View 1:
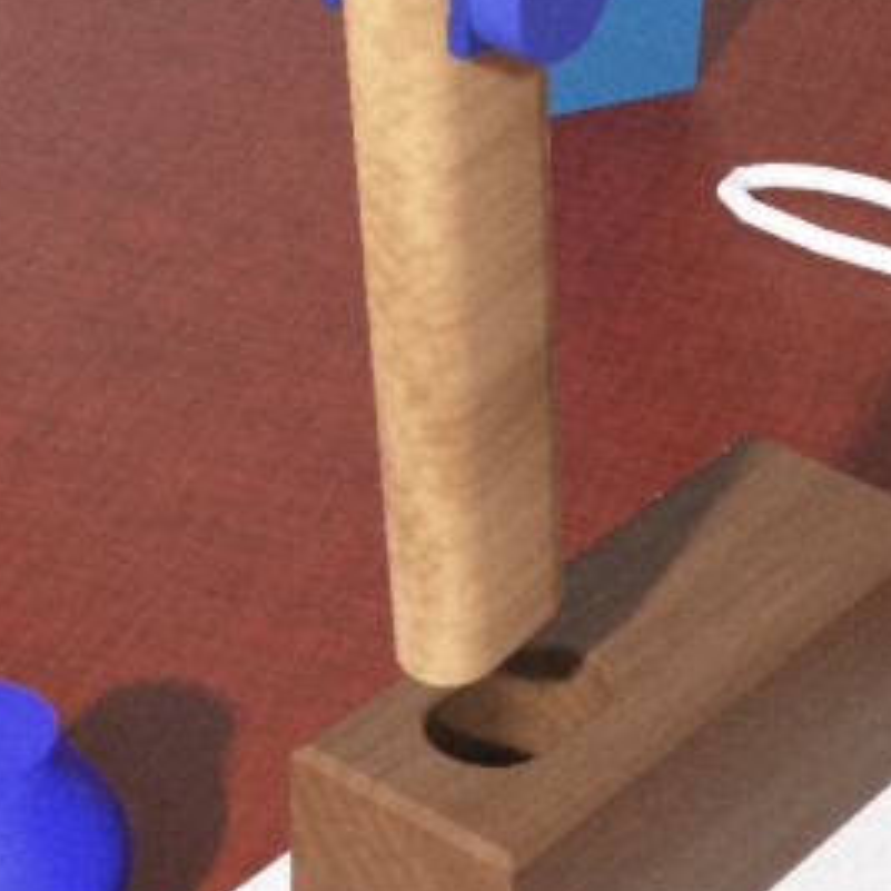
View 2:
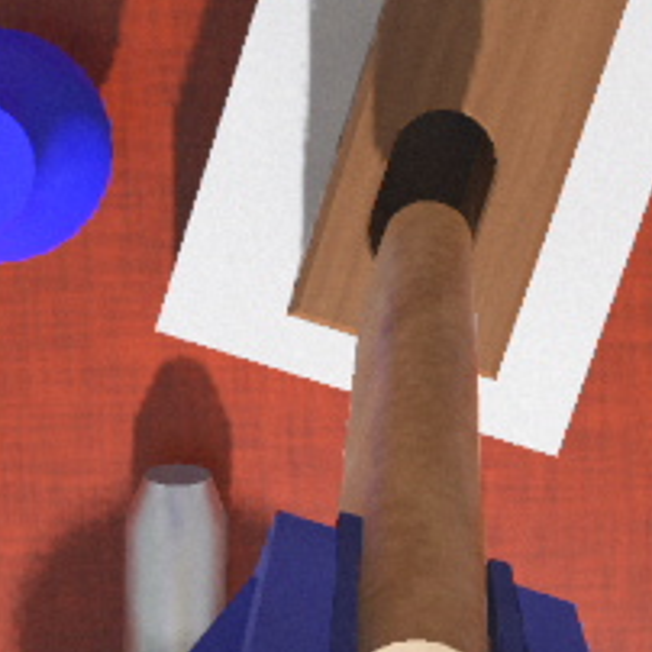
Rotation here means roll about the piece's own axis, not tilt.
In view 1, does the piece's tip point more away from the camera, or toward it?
away
